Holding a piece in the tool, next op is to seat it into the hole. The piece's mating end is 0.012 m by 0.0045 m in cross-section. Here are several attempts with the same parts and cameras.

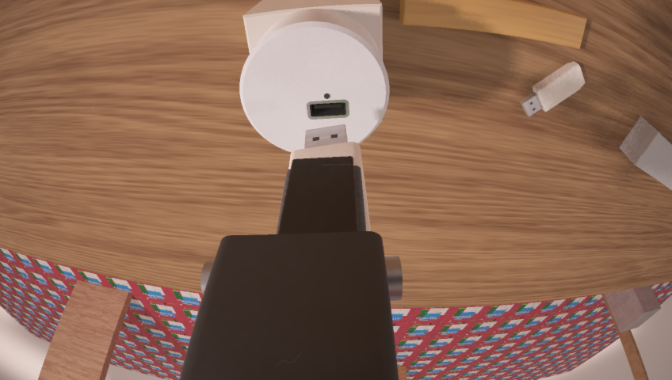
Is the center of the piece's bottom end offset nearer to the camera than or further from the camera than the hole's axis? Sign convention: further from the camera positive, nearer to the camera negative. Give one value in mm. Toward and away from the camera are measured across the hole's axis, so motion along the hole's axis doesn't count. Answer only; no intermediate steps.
-2
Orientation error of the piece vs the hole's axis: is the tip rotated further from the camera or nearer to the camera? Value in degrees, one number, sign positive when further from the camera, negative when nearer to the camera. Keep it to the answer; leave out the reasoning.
-2
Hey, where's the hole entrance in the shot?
(328, 109)
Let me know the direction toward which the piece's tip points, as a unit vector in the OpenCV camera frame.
[-0.02, -0.69, 0.72]
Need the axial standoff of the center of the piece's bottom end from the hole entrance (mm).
18 mm

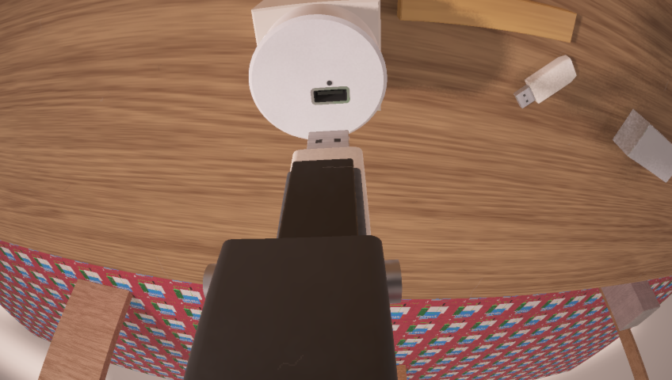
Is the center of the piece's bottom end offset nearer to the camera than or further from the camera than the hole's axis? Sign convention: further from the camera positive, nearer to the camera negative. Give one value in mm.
0
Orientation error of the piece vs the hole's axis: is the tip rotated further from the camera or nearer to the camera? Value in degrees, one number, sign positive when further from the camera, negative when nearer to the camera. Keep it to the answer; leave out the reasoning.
0
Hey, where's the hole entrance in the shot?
(330, 95)
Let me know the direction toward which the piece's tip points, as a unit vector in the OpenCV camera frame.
[0.00, -0.67, 0.75]
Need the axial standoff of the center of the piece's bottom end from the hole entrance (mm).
29 mm

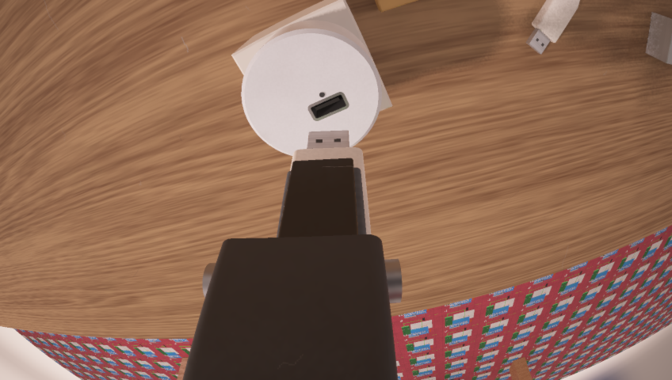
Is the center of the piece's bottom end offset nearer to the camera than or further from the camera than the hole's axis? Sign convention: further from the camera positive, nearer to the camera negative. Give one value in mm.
0
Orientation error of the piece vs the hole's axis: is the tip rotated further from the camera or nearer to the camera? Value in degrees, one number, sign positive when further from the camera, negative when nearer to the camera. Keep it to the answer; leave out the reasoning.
-5
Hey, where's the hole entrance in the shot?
(328, 106)
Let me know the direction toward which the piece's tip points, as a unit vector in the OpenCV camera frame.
[0.00, -0.67, 0.75]
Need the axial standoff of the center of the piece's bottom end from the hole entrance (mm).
24 mm

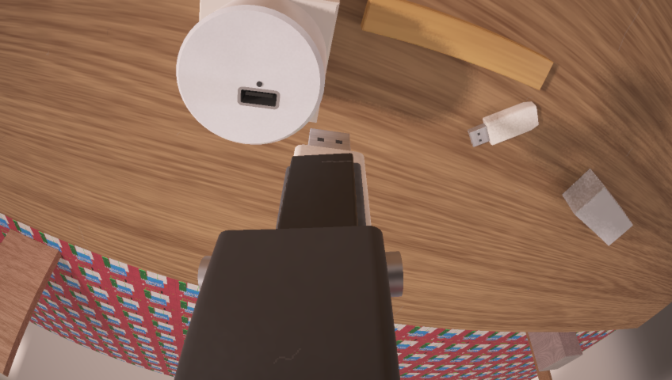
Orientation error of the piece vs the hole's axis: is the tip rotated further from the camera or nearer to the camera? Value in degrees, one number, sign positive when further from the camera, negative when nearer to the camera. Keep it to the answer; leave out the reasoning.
0
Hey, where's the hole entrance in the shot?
(258, 98)
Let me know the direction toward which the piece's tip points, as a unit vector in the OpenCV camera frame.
[0.00, -0.67, 0.75]
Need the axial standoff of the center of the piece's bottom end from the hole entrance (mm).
16 mm
